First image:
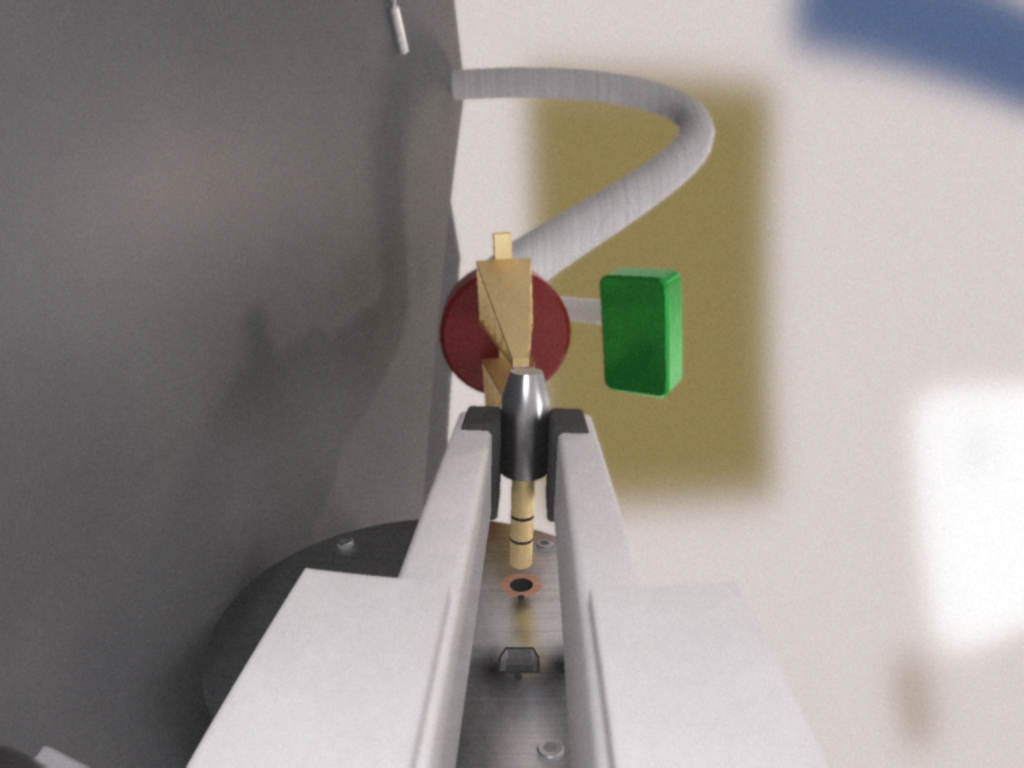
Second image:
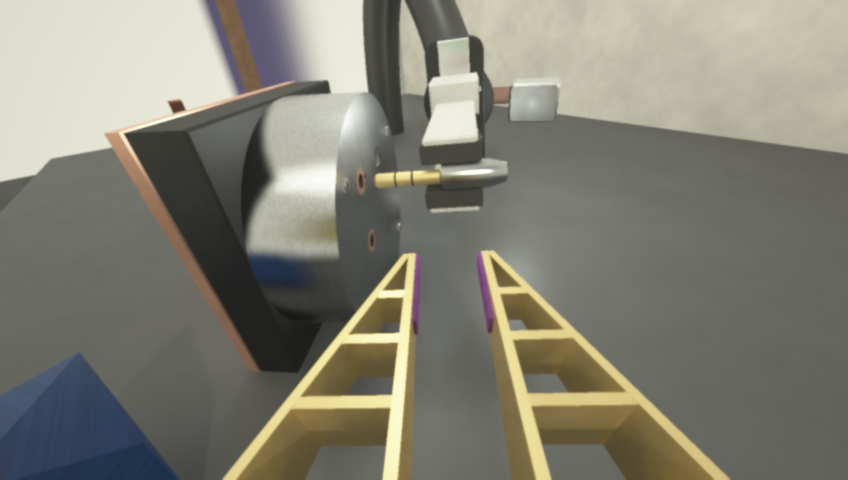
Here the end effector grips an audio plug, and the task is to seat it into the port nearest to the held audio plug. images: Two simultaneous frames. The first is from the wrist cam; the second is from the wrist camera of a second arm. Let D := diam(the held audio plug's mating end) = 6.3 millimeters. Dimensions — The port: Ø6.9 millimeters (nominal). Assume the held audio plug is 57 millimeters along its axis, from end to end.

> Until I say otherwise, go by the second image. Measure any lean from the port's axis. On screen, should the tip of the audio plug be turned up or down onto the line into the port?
up

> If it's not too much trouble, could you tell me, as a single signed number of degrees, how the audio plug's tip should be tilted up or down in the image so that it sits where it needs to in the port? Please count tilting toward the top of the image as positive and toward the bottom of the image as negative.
+3°

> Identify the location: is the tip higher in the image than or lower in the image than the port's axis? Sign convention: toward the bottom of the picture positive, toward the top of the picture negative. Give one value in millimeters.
+0.1

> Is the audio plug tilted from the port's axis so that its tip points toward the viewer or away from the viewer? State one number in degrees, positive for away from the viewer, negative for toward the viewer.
+1
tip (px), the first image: (520, 565)
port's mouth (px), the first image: (521, 585)
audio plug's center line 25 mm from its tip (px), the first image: (523, 488)
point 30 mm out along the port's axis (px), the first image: (518, 495)
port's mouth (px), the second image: (361, 181)
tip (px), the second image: (376, 181)
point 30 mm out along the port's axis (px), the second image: (426, 180)
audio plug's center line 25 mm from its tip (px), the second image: (430, 177)
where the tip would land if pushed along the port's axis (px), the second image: (360, 181)
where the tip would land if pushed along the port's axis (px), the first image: (521, 584)
